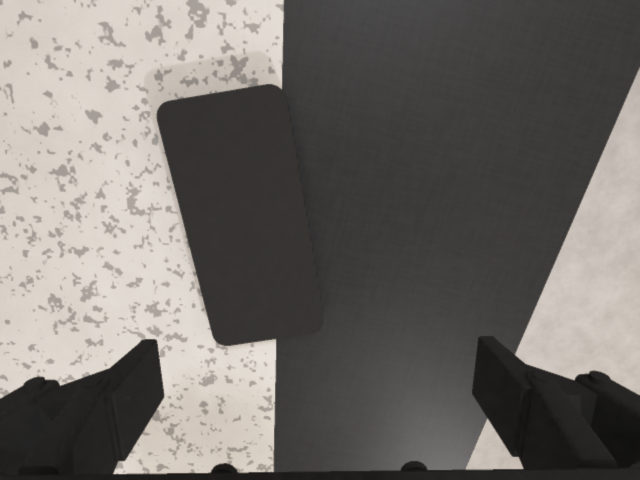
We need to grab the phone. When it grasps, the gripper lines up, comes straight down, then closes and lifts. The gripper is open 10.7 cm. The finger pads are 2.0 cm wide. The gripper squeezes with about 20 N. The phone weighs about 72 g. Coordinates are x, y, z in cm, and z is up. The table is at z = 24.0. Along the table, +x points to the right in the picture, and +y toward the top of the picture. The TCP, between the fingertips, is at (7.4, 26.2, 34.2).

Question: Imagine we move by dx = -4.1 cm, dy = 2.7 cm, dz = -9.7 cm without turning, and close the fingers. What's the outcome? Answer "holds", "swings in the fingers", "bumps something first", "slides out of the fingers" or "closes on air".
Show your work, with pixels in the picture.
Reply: Open fingertips: (156, 229) and (338, 228)
Their height above the table: 0.5 cm
Way in: clear.
The fingers overlap it by 0.3 cm from their tips.
Width at the pads: 7.3 cm
Once gripped, the pads press on it about 10° from head-on.
Weight: about 72 g
Center of mass: (247, 225), 0.2 cm horizontally from the middle of where it's gripped
The pads can hold that.
Answer: holds

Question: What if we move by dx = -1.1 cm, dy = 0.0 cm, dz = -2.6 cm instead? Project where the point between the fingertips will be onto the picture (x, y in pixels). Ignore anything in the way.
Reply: (290, 329)

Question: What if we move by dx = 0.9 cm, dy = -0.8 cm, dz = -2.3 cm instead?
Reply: (338, 350)
